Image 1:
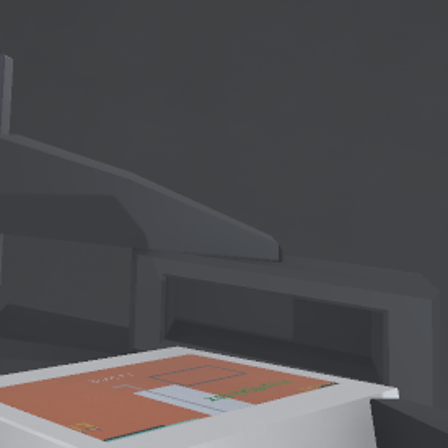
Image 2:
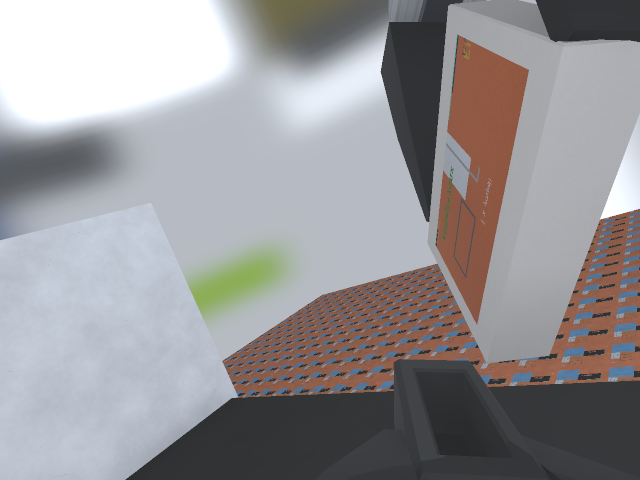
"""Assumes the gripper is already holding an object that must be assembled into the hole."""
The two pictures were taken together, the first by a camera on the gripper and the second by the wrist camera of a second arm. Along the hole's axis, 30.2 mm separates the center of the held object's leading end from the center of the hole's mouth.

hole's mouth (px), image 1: x=267, y=327
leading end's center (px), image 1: x=278, y=403
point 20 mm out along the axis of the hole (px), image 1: x=266, y=351
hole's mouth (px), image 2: x=454, y=403
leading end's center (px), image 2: x=477, y=291
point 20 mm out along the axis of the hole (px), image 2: x=454, y=330
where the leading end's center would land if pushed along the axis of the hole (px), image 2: x=477, y=400
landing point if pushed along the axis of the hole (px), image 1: x=277, y=358

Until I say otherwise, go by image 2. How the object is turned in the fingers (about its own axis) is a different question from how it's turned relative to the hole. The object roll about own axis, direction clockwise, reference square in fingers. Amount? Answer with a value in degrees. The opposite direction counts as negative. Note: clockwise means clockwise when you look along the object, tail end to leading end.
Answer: -1

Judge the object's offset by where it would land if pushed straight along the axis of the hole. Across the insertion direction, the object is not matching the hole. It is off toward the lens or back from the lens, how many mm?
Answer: Back from the lens, 3.7 mm.

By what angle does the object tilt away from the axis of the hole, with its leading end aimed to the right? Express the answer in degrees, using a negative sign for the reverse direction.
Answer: -7

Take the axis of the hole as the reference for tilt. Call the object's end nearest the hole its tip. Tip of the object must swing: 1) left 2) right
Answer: 2

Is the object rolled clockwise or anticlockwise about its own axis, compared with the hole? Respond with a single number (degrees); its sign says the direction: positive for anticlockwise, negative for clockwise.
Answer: 9

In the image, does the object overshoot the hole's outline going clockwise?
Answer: No.

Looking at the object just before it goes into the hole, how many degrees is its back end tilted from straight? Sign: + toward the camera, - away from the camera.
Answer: +32°

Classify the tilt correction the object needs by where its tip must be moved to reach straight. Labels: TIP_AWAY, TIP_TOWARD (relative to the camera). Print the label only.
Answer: TIP_TOWARD
